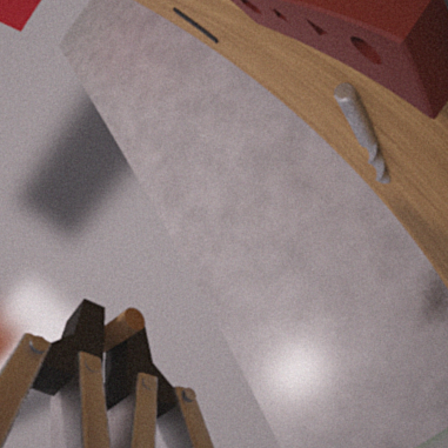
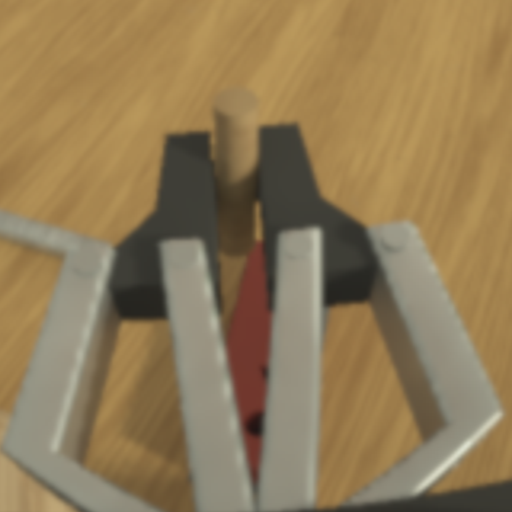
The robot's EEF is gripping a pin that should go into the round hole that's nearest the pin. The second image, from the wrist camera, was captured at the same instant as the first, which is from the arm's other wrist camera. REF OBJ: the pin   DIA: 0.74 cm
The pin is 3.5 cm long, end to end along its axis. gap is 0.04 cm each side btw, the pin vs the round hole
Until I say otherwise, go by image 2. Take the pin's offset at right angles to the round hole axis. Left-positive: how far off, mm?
3.0 mm
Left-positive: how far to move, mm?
-3.0 mm
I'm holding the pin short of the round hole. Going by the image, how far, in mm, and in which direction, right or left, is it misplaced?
3.0 mm, left
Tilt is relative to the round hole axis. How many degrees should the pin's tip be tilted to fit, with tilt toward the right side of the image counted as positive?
3°
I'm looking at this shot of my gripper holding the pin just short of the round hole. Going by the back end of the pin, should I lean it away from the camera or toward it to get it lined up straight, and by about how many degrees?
Toward the camera, 5°
